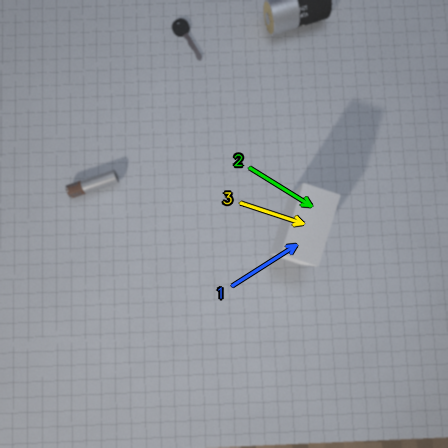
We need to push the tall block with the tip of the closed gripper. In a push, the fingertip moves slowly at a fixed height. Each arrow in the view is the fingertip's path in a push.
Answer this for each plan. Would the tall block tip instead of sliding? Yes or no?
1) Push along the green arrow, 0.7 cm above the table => No
